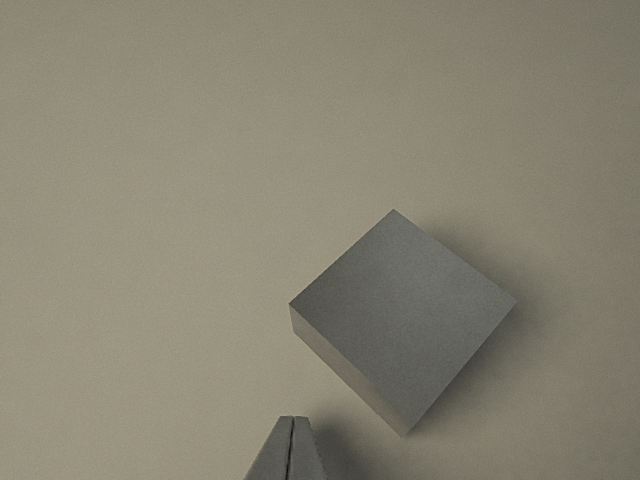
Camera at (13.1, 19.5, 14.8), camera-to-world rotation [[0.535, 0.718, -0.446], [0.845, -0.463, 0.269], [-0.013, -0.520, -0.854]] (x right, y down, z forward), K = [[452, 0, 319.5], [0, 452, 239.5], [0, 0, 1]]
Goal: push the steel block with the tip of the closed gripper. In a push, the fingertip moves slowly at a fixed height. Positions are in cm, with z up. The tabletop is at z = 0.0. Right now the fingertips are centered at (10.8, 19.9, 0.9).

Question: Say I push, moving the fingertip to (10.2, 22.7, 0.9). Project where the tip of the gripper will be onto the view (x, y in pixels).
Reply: (362, 356)

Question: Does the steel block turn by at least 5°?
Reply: No.
